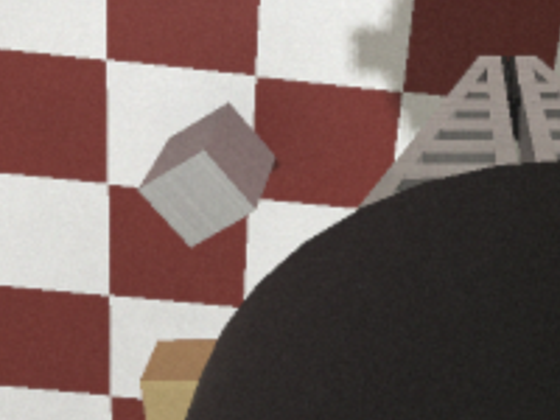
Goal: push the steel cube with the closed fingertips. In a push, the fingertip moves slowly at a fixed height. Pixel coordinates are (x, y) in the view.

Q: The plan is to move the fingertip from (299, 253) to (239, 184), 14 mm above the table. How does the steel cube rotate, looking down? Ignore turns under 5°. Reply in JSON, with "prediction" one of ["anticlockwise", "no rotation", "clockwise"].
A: {"prediction": "anticlockwise"}
